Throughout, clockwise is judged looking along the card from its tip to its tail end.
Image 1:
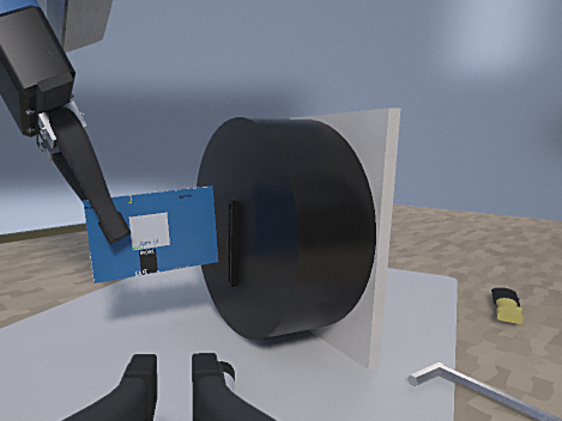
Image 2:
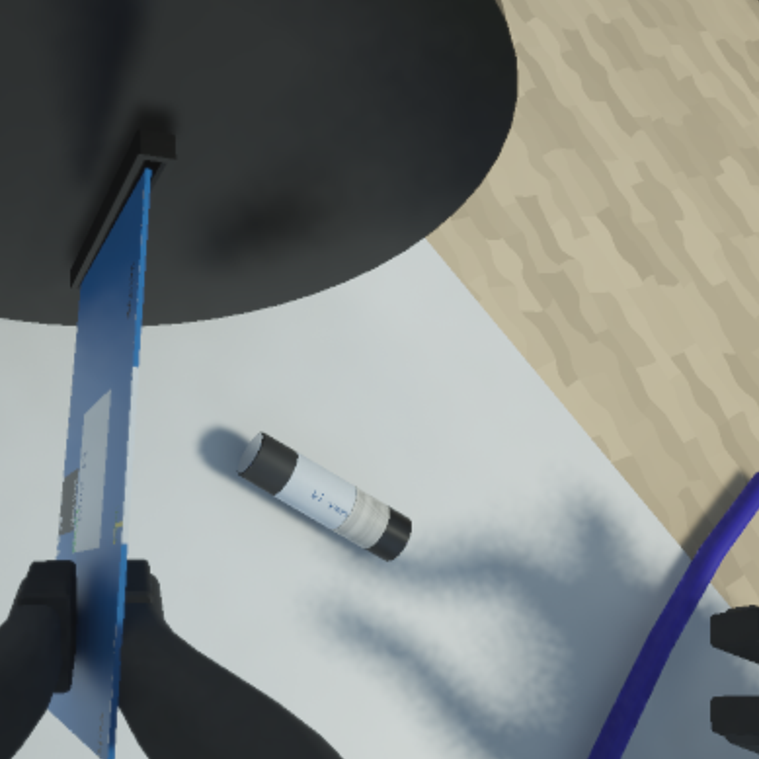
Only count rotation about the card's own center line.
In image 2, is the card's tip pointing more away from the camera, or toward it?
Away
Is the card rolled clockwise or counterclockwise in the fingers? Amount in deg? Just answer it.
14° counterclockwise
